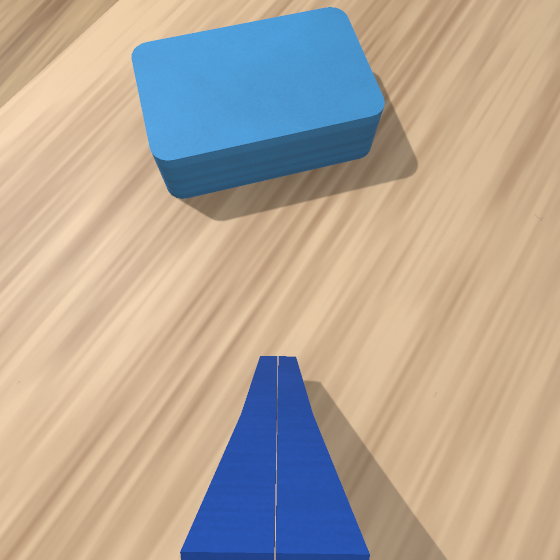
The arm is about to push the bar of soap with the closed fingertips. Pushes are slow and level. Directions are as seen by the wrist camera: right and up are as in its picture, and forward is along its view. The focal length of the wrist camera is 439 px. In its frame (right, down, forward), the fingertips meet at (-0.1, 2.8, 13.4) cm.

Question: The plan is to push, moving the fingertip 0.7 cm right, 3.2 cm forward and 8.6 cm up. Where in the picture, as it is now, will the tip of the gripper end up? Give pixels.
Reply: (295, 126)

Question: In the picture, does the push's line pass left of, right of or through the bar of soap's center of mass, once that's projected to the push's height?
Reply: Right of it

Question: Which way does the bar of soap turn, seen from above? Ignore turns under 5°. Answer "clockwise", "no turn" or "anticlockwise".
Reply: anticlockwise
